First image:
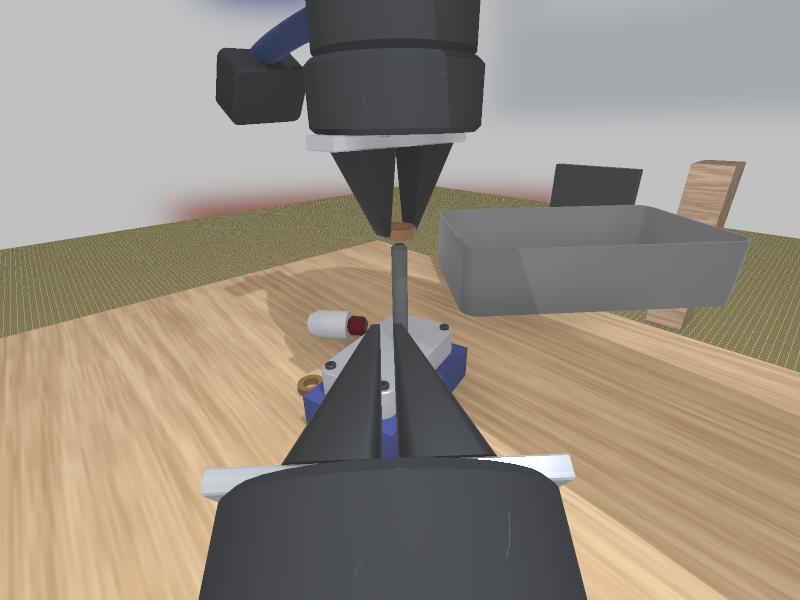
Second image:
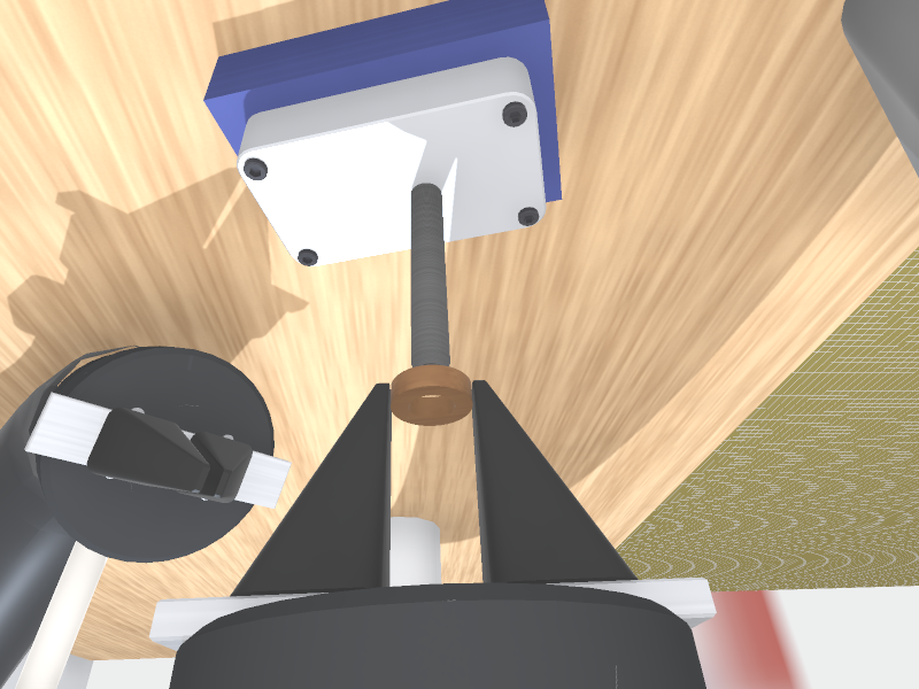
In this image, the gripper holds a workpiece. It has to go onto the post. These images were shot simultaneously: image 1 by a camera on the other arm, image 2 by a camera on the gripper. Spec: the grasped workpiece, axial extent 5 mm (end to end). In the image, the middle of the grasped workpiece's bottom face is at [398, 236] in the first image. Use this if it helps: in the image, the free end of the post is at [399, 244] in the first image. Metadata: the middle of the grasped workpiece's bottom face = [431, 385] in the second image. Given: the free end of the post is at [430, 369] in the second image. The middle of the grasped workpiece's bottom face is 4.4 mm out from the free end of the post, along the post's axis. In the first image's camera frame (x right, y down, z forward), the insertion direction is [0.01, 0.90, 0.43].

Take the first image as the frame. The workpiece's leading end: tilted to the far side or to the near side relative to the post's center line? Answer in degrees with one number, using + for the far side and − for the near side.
0

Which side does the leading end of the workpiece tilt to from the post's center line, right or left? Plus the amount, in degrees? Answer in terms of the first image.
0°
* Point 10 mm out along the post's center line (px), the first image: [398, 225]
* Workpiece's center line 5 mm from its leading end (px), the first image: [398, 226]
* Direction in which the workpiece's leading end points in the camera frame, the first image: [0.01, 0.90, 0.44]
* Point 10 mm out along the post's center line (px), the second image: [431, 408]
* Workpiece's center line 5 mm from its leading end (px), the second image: [431, 405]
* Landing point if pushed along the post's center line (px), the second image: [430, 368]
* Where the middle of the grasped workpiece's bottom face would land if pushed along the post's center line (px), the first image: [398, 244]

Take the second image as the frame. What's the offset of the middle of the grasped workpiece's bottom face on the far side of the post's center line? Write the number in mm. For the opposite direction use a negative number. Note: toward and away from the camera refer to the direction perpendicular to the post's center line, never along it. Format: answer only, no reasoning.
-0.3
